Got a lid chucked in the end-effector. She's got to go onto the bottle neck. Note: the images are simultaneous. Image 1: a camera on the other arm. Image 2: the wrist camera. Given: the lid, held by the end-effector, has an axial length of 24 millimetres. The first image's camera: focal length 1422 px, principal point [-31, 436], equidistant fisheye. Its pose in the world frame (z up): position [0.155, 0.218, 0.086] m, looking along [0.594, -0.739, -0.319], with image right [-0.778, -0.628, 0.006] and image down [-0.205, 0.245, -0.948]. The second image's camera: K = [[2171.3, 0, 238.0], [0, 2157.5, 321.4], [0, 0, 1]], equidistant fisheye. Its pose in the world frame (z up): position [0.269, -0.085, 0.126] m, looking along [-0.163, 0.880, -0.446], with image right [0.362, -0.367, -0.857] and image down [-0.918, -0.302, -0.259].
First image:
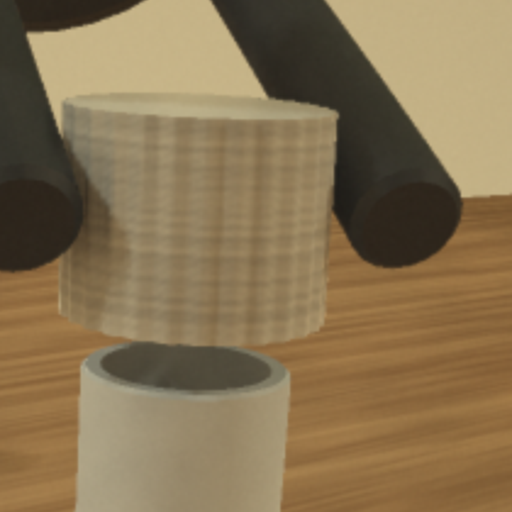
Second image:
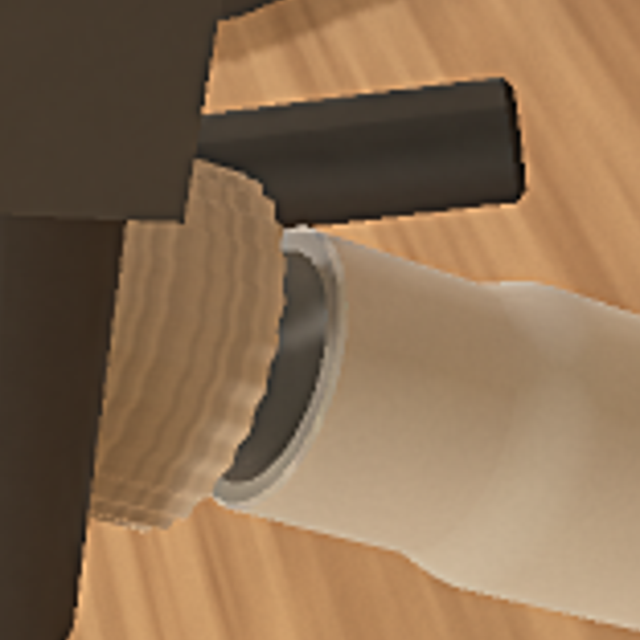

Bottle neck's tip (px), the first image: [186, 365]
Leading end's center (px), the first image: [191, 312]
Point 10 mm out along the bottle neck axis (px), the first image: [190, 283]
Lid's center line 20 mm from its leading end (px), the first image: [198, 142]
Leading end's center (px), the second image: [186, 351]
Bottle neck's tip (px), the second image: [261, 365]
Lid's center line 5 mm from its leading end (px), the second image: [134, 336]
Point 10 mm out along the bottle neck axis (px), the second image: [158, 336]
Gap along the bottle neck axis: 6.8 mm
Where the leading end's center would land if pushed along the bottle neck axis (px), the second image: [255, 371]
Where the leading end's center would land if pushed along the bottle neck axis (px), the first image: [188, 367]

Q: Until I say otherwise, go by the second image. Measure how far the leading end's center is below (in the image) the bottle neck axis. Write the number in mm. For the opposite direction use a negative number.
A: 0.6
